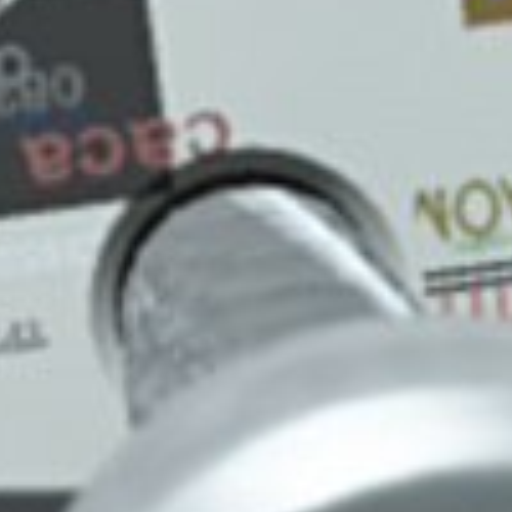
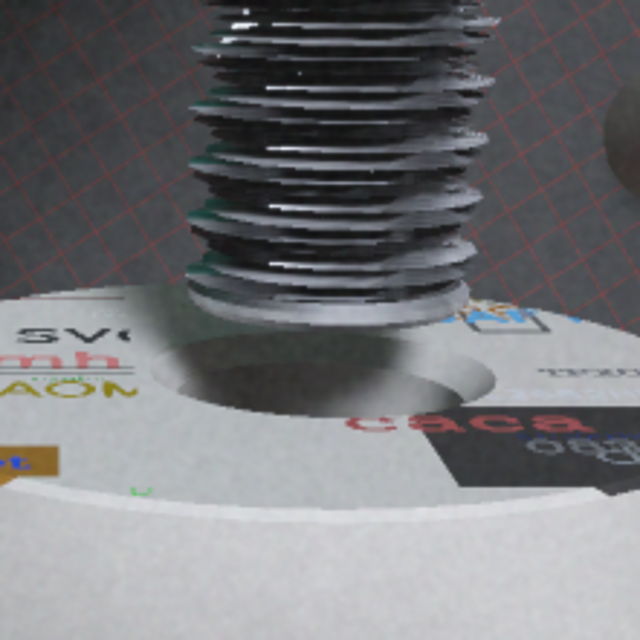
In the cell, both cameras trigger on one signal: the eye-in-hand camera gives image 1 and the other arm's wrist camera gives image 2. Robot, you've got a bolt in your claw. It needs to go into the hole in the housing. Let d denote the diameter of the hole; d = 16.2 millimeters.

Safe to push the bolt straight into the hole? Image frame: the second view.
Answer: Yes. It's lined up and straight, so slide it straight in.
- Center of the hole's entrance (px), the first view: (250, 307)
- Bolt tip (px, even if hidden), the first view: (253, 317)
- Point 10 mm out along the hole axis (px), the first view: (260, 331)
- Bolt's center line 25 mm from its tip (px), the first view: (283, 389)
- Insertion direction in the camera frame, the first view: [0.01, -0.17, 0.99]
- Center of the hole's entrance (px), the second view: (321, 371)
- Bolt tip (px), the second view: (325, 302)
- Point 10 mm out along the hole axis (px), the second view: (334, 185)
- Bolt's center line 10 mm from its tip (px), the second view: (340, 109)
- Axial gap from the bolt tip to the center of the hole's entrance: 4 mm
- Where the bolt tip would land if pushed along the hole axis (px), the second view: (321, 370)
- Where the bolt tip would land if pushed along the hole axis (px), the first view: (250, 309)
